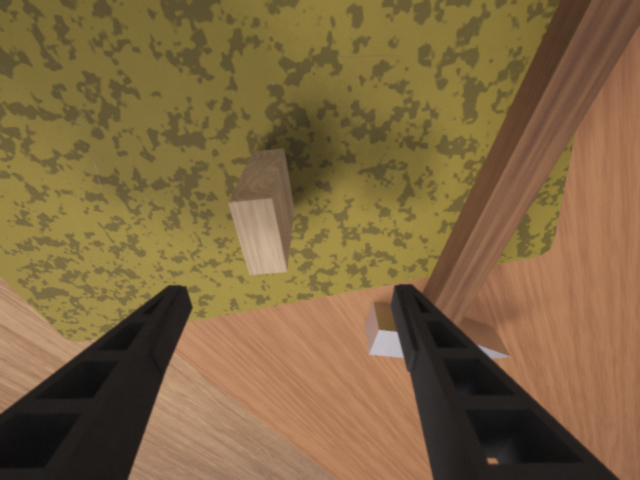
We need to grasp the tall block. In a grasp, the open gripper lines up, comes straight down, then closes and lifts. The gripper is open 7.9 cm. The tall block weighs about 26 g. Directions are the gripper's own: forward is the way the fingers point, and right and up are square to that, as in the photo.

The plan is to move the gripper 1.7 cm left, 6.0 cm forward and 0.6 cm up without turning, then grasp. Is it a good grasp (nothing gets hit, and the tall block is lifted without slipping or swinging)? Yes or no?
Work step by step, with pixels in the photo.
Open fingertips: [191, 209] and [339, 208]
Their height above the table: 2.7 cm
Way in: clear.
The fingers overlap it by 3.4 cm from their tips.
Width at the pads: 1.8 cm
Once gripped, the pads press on it head-on.
Weight: about 26 g
Center of mass: [268, 206], 0.3 cm horizontally from the middle of where it's gripped
The pads can hold that.
Answer: Yes

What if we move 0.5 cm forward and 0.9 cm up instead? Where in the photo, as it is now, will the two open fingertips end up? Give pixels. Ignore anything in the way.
[188, 269] and [392, 269]

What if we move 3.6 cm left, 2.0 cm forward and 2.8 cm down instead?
[142, 309] and [304, 308]

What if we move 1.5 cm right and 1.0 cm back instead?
[223, 315] and [439, 314]

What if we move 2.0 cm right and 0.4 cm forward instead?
[243, 288] and [439, 287]
